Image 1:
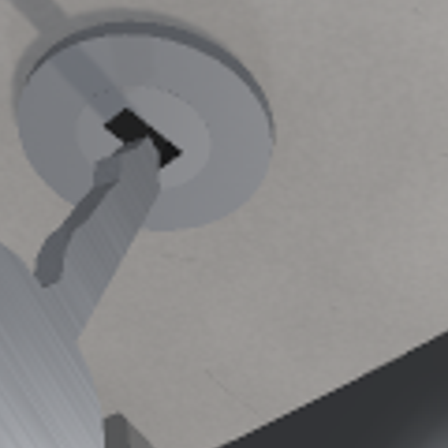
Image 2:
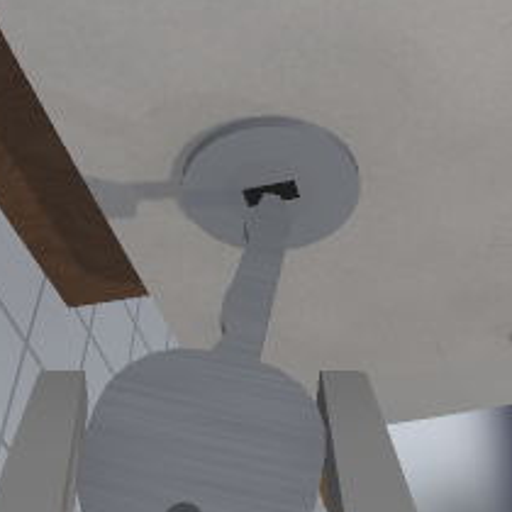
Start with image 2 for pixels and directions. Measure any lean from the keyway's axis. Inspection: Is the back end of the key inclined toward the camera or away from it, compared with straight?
The back end is inclined 2.1° away from the camera.
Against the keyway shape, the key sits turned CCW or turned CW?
CW
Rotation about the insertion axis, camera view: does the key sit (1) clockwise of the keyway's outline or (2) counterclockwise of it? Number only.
1
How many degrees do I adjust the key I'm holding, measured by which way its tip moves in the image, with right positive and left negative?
-12.0°
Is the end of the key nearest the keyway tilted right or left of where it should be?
right
